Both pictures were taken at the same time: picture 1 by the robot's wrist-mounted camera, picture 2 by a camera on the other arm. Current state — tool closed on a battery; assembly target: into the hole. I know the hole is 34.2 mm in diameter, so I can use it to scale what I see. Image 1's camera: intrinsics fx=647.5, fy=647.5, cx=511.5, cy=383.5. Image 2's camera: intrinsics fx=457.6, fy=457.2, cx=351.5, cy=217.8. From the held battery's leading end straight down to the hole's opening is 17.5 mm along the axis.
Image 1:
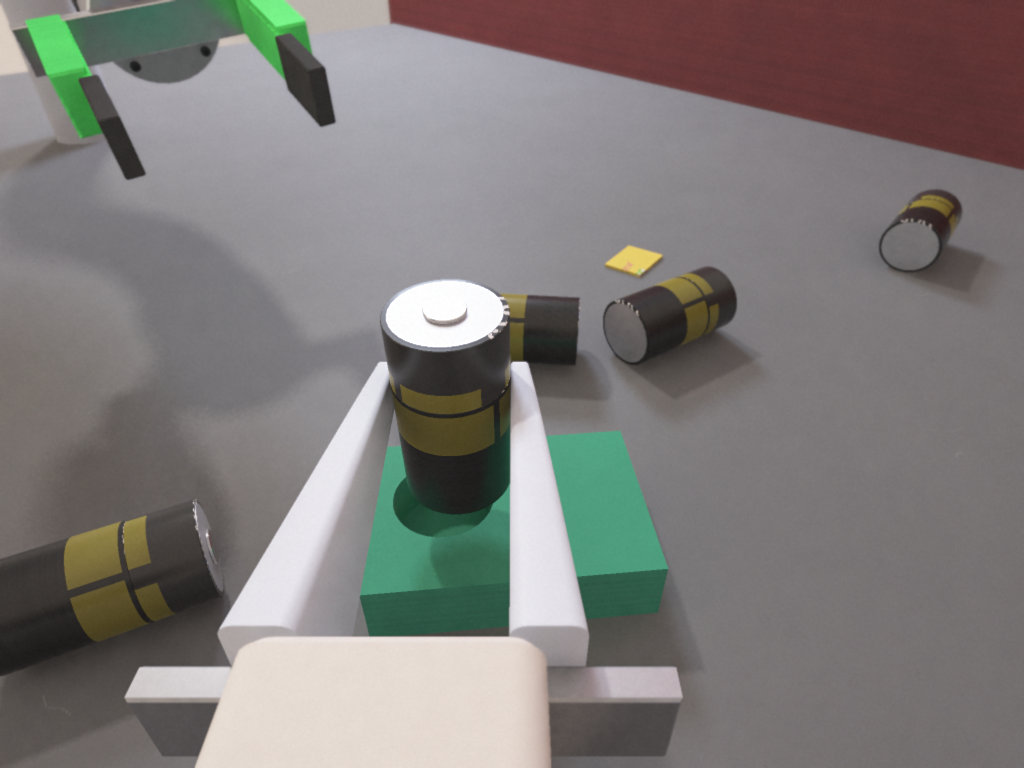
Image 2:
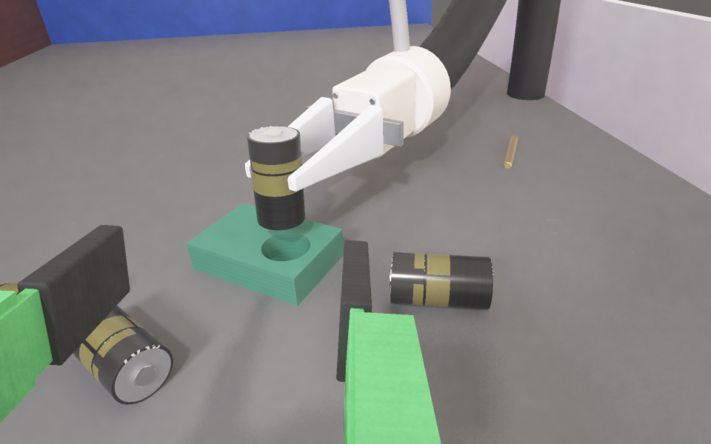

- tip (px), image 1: (459, 473)
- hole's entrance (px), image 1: (443, 497)
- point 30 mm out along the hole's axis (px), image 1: (437, 430)
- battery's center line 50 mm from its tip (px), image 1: (448, 346)
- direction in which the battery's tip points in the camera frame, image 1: [0.01, 0.76, 0.65]
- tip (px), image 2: (281, 218)
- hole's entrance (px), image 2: (285, 246)
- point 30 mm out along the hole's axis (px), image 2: (280, 209)
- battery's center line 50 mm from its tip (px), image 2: (275, 150)
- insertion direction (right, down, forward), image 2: [0.03, 0.85, 0.52]
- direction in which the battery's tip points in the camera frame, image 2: [0.00, 0.87, 0.49]
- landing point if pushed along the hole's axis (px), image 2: (284, 239)
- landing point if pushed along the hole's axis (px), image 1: (462, 510)
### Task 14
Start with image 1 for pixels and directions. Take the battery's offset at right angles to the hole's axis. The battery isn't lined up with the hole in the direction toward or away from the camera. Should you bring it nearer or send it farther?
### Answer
Farther
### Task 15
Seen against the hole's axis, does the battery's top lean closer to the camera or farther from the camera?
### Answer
closer
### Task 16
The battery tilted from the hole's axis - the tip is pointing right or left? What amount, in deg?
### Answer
right, 1°
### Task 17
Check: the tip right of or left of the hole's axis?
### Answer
right
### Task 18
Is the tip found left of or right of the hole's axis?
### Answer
right
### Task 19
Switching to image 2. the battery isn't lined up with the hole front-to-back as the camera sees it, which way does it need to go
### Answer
forward, toward the camera
